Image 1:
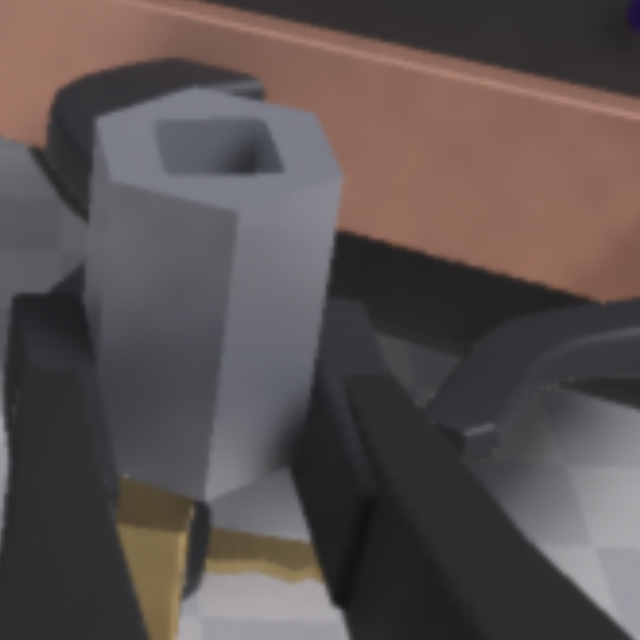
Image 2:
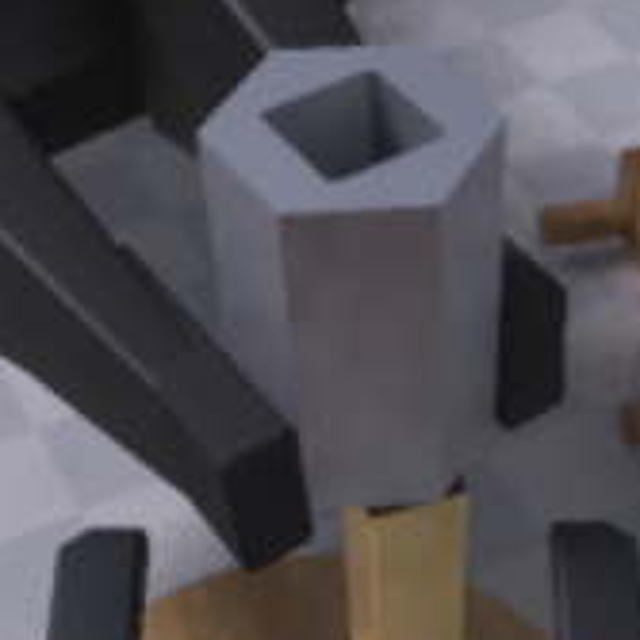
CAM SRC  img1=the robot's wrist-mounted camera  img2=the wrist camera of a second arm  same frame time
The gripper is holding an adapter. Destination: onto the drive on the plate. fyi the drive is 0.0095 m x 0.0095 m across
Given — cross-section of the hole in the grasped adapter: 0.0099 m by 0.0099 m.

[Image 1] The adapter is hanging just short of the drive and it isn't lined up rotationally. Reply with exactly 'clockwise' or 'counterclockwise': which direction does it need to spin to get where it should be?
clockwise
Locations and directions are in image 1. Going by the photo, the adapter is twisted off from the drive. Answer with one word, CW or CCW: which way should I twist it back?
CW
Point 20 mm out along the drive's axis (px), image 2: (398, 300)
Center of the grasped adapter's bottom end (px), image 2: (367, 425)
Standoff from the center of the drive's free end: 7.8 mm
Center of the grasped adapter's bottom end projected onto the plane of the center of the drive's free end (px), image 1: (178, 494)
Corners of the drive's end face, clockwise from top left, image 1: (98, 459), (196, 473), (186, 534), (84, 520)
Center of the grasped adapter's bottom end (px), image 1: (185, 430)
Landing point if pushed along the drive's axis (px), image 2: (370, 486)
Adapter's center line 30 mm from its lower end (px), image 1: (215, 149)
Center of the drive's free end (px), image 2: (402, 469)
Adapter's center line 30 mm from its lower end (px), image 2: (352, 127)
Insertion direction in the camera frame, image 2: [0.01, 0.61, 0.79]
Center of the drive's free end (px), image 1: (141, 496)
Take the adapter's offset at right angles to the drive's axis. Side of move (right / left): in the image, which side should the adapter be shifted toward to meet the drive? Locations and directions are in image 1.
Left
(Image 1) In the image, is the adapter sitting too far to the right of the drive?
Yes
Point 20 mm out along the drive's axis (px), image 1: (157, 324)
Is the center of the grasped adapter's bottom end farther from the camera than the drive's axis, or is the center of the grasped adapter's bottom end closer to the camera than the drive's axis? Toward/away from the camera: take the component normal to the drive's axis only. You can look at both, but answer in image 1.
Farther
